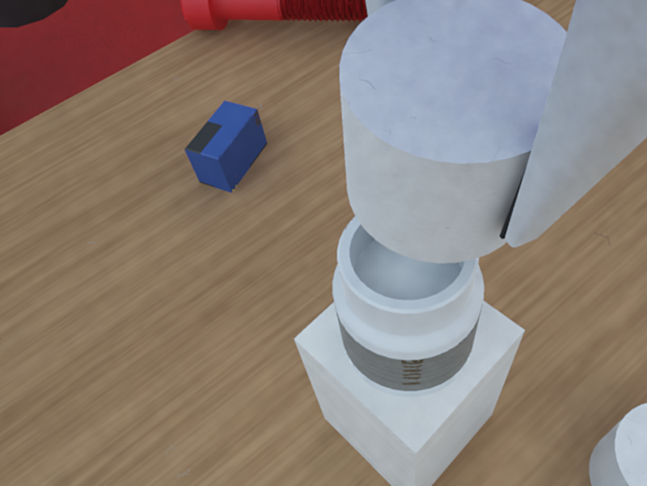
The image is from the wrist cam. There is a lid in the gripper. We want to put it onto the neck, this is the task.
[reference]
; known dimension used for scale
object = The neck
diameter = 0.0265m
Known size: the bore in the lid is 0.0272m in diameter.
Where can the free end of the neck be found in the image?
[406, 249]

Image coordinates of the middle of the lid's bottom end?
[437, 182]

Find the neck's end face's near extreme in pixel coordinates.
[403, 309]

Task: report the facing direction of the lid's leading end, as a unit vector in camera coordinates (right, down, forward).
[0.08, 0.48, 0.87]

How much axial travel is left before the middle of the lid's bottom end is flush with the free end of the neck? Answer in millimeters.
13.8 mm

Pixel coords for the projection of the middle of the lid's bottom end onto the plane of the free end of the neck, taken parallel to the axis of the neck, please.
[434, 230]

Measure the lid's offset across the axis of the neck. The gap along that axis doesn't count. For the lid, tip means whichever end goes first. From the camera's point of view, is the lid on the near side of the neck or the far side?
The far side.

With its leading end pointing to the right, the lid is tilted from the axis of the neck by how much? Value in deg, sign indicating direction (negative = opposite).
-3

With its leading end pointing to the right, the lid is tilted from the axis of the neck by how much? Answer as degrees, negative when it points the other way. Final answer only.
-3

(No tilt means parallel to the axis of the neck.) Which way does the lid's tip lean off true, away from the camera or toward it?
Away

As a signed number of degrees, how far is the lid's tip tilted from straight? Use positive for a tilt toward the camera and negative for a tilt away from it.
-6°

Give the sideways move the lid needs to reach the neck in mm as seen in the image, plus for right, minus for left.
-5.1 mm

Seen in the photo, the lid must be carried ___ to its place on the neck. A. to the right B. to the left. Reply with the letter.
B
